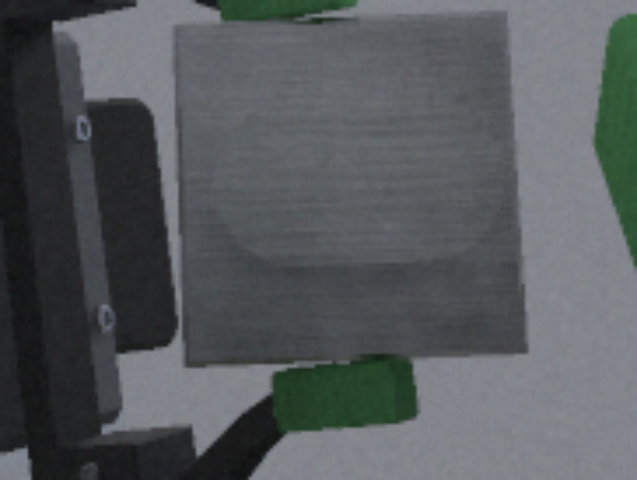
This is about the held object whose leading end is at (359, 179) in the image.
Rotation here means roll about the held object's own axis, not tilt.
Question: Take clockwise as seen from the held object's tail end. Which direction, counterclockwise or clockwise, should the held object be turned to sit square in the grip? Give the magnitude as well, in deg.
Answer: 6° clockwise
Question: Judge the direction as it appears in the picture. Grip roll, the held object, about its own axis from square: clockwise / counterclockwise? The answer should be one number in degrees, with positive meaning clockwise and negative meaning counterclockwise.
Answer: 6
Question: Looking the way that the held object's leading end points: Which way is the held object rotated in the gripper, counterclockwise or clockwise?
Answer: Counterclockwise
